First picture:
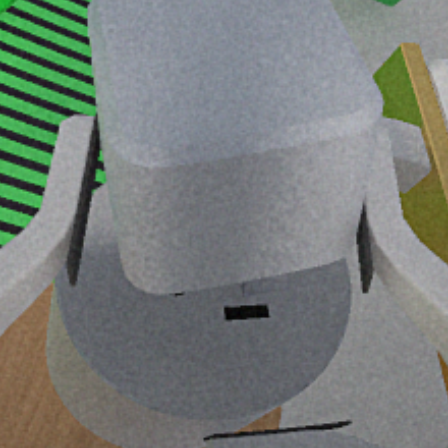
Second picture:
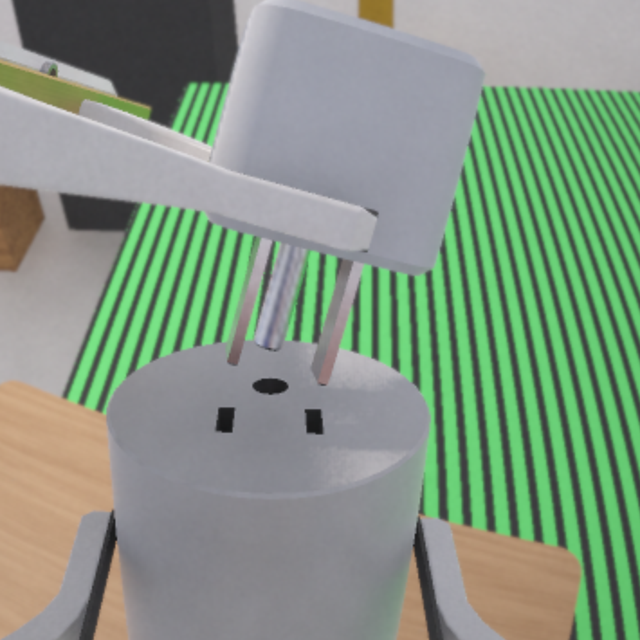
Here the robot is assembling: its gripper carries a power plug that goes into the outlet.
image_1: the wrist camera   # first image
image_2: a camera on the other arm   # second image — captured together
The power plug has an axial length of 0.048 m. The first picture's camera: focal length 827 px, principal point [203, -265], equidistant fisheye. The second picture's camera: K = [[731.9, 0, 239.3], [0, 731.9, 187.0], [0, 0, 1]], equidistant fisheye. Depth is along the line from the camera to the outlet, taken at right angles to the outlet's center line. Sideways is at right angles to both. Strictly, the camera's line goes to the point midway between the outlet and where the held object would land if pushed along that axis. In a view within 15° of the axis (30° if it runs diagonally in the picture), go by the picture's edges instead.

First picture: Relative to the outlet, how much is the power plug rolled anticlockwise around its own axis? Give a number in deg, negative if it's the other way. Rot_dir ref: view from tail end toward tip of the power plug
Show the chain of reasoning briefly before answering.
Across its tip, its midline runs from [167, 272] to [271, 254]
Matched to the outlet, that would run from [166, 269] to [272, 257]
So it's rolled about 5° anticlockwise
Answer: 5

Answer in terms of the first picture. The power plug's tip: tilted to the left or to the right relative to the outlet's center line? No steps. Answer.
Right

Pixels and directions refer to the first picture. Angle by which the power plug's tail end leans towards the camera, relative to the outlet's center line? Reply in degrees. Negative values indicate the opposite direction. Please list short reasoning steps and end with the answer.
Tip at [219, 264]
30 mm back along its center line: [223, 142]
If it were straight, that would be at [268, 187]
The difference has a component of 22.4 px further from the camera
At about 6.7 px/mm, that's 22.4 / 6.7 = 3.3 mm
Its tail end leans asin(3.3 / 30) = 6° that way, so its tip points nearer to the camera
Answer: -6
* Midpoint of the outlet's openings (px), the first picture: [210, 278]
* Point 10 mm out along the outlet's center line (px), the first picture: [223, 259]
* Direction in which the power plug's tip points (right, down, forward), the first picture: [0.00, 0.94, 0.35]
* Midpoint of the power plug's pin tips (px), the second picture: [271, 358]
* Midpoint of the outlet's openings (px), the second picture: [270, 403]
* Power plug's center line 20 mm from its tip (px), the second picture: [308, 226]
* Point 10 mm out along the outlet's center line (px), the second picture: [271, 343]
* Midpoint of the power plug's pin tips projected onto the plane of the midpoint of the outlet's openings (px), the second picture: [270, 403]
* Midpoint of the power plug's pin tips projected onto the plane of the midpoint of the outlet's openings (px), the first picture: [210, 278]

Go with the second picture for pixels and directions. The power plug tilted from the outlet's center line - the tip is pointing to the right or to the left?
Left

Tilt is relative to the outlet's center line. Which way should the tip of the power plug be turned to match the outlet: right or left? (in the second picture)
Right
